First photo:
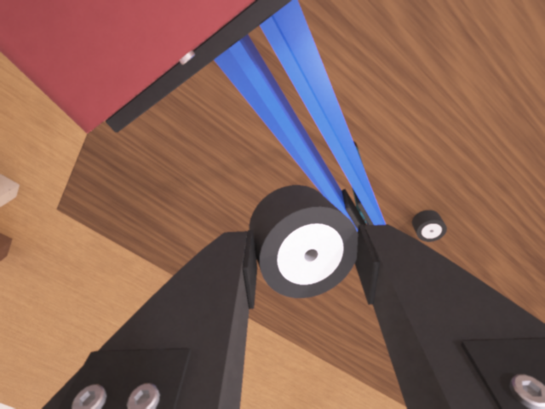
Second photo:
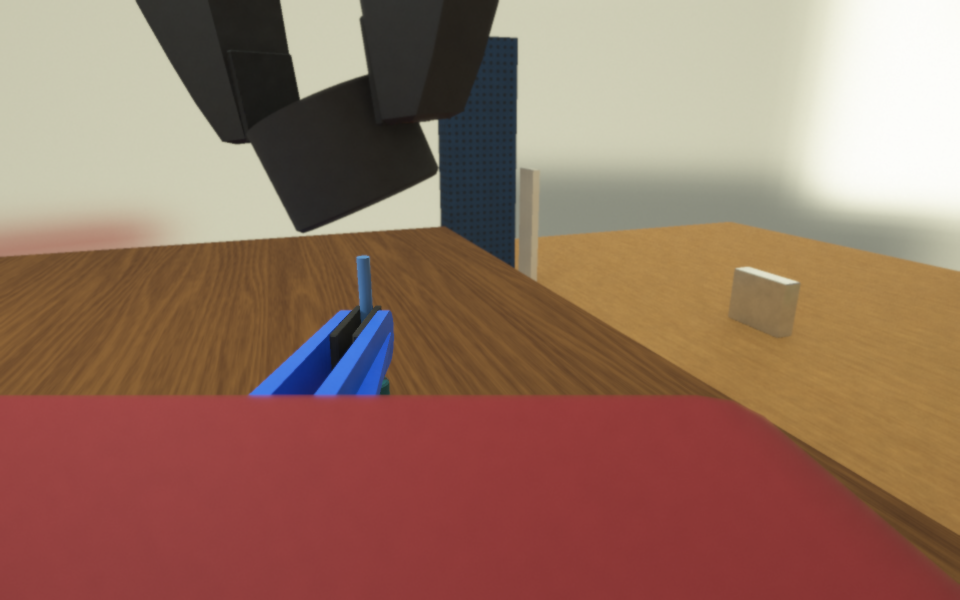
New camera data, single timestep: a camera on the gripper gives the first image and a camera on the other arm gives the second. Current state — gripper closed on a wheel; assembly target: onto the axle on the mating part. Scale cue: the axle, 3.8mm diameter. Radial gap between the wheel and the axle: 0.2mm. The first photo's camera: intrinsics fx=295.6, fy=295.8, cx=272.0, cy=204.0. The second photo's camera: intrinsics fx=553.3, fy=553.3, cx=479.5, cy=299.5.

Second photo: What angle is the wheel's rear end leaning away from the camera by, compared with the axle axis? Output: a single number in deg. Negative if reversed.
6

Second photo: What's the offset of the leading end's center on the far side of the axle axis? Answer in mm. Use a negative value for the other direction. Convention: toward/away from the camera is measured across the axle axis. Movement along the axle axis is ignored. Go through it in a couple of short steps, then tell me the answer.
The second photo: leading end at [370, 202], axle at [363, 257]
The first photo: leading end at [291, 225], axle at [382, 267]
Let g be the gap along the axis, d the offset away from the second photo's camera, and s the offset to the right in the second photo
s ≈ 2.4 mm
In the second photo it looks 10.0 mm out along the axis: 0.97 g + 0.23 d = 10.0
In the first photo it looks -18.2 mm out along the axis: 0.73 g + 0.63 d + 0.27 s = -18.2
Solving: g = 24.0 mm, d = -57.7 mm
Answer: -57.7

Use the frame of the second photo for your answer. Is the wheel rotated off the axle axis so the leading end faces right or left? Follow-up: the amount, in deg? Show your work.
Leading end at [370, 202]
10 mm back along its center line: [346, 151]
If it were straight, that would be at [367, 147]
The difference has a component of 21.2 px left
At about 5.64 px/mm, that's 21.2 / 5.64 = 3.8 mm
Its rear end leans asin(3.8 / 10) = 22° that way, so its leading end points right
Answer: Right, 22°
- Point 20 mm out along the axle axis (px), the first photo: [391, 304]
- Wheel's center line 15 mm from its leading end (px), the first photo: [306, 248]
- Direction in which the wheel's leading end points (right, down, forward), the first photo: [-0.23, -0.37, 0.90]
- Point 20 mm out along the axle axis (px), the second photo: [358, 188]
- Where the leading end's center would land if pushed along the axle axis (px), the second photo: [377, 321]
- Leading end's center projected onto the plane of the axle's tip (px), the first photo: [294, 189]

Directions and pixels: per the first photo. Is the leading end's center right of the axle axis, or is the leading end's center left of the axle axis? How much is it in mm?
Left, 31.6 mm

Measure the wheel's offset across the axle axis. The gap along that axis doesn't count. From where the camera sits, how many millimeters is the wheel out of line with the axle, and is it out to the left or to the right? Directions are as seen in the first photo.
31.6 mm, to the left
